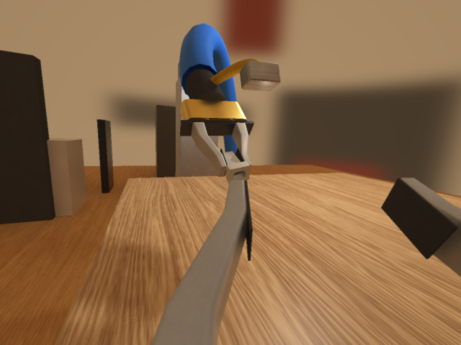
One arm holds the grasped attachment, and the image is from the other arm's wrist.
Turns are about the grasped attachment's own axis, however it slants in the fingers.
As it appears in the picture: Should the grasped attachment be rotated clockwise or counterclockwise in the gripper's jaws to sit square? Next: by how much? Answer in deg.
clockwise, 7.7 deg
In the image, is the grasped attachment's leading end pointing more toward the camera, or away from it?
toward
